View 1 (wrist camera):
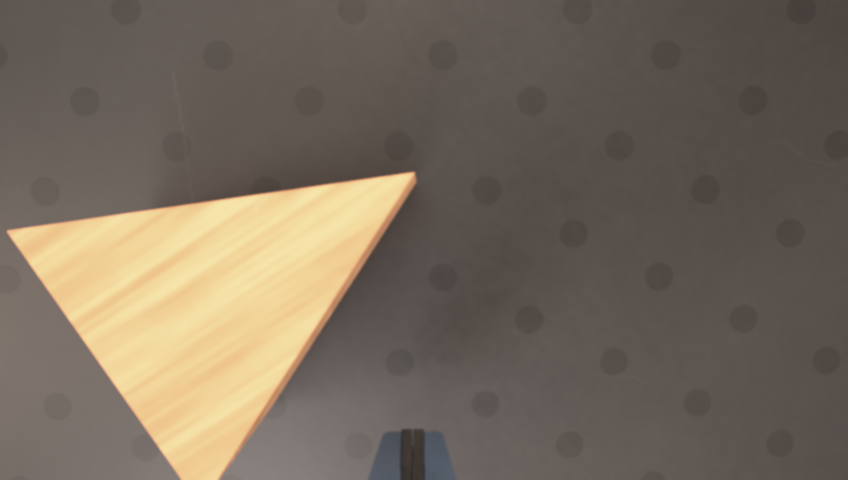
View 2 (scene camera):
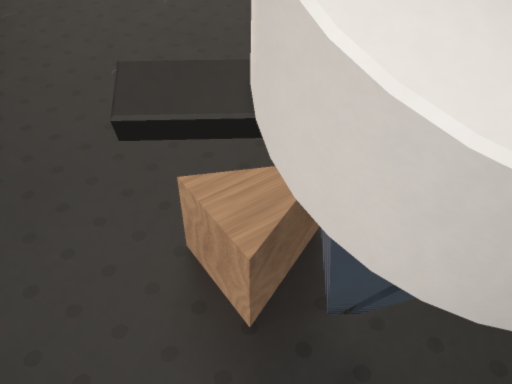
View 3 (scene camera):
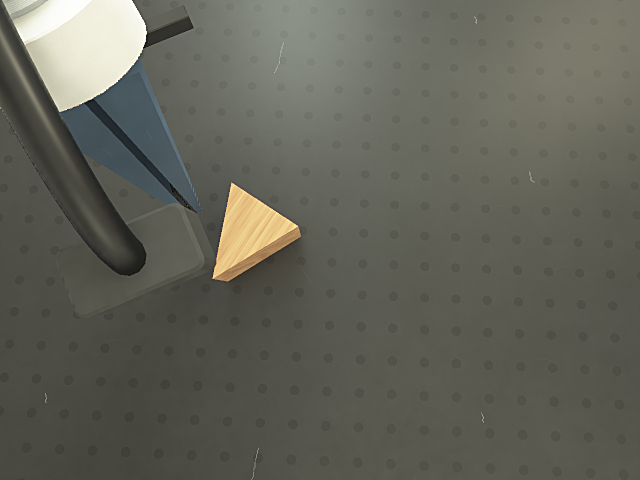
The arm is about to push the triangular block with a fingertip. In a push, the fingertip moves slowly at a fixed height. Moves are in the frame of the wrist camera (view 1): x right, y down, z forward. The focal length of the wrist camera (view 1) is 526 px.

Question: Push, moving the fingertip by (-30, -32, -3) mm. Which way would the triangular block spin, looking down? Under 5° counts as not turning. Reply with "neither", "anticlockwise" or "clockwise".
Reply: neither

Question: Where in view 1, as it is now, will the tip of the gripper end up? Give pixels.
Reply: (267, 295)
